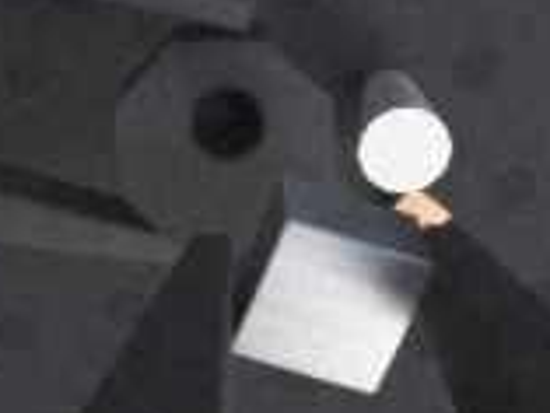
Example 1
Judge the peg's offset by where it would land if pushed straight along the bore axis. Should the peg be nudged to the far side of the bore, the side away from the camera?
No
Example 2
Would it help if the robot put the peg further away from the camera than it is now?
No
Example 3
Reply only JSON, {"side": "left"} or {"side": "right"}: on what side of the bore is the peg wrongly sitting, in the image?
{"side": "right"}
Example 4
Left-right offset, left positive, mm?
-19 mm
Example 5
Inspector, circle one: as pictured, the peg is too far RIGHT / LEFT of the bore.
Right
